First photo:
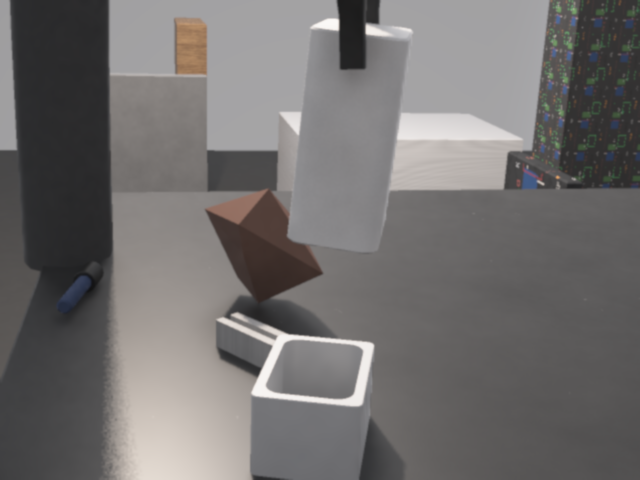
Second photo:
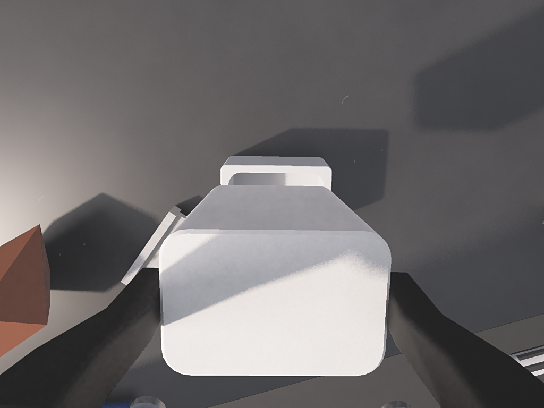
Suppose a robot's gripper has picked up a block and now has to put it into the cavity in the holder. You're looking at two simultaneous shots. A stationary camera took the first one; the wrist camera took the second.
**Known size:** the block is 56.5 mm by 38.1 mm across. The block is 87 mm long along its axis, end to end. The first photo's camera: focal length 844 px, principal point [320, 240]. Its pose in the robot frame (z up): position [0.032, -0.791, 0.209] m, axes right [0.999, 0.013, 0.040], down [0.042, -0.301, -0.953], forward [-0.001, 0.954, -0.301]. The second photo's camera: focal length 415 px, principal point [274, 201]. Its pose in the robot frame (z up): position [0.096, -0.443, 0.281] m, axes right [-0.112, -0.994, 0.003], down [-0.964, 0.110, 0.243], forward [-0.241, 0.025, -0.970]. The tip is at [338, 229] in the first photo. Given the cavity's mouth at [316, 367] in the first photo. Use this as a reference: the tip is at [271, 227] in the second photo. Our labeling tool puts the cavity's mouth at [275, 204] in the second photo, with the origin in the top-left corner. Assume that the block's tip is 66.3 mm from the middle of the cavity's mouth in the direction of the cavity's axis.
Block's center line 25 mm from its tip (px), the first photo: [345, 174]
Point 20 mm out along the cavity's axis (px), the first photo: [318, 327]
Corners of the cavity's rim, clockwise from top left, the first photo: [286, 337], [365, 345], [352, 401], [262, 391]
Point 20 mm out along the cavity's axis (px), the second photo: [276, 213]
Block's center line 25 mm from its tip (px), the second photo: [272, 241]
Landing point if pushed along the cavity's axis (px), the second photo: [271, 193]
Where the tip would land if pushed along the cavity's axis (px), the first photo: [331, 366]
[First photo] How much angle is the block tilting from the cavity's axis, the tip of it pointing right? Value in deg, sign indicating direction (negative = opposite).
-4
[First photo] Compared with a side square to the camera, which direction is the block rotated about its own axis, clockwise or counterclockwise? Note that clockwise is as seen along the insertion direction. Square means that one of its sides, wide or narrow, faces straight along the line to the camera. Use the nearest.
Clockwise
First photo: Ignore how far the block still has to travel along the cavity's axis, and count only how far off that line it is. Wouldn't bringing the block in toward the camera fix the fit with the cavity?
Yes
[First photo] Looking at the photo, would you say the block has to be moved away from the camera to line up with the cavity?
No
